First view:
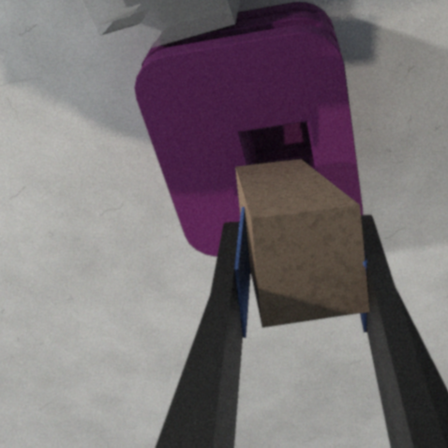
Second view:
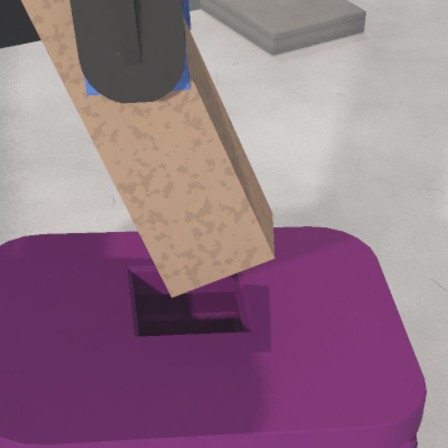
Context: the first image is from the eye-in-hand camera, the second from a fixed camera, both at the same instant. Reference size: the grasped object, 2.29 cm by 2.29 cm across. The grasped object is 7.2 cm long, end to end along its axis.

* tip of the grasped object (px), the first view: (271, 195)
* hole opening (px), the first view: (279, 155)
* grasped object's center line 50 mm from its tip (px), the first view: (294, 236)
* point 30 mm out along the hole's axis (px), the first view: (280, 209)
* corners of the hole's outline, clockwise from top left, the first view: (240, 133), (307, 122), (316, 177), (254, 186)
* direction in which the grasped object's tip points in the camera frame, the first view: [-0.11, -0.04, 0.99]
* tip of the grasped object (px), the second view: (223, 253)
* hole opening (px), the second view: (189, 297)
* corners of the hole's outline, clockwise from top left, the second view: (131, 268), (236, 265), (251, 328), (139, 333)
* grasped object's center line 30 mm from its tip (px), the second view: (165, 131)
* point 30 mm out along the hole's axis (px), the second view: (194, 181)
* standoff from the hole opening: 14.3 mm
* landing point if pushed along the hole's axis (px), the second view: (220, 307)
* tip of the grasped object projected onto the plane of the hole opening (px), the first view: (271, 171)
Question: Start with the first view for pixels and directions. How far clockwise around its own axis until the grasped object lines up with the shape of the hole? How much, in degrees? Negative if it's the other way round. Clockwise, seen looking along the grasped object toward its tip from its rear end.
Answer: -6
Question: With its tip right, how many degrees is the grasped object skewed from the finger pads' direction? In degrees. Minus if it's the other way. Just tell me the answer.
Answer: -9
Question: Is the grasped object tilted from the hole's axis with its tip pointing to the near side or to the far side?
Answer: far side
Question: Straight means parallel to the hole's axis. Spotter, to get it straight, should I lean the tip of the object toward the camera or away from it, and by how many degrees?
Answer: Toward the camera, 27°
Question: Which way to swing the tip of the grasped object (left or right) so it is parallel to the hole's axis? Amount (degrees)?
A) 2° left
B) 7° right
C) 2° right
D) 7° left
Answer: B
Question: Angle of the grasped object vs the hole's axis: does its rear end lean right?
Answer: yes
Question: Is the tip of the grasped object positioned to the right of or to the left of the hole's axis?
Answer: left
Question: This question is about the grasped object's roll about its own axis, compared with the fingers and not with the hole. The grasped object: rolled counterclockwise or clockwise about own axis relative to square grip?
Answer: counterclockwise
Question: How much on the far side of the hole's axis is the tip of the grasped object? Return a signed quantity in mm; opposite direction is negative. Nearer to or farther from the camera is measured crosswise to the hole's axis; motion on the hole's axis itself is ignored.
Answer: 7.0
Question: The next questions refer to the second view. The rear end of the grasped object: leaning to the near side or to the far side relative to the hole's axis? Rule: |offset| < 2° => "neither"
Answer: far side
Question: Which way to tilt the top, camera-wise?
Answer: Toward the camera.
